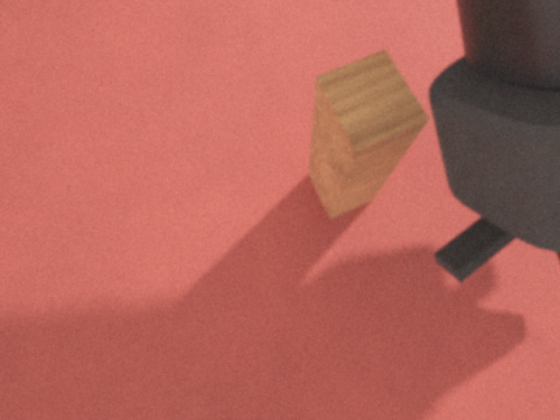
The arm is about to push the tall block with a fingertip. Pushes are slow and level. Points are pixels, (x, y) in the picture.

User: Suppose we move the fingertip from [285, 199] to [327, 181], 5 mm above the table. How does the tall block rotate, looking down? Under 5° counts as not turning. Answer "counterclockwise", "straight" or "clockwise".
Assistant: clockwise
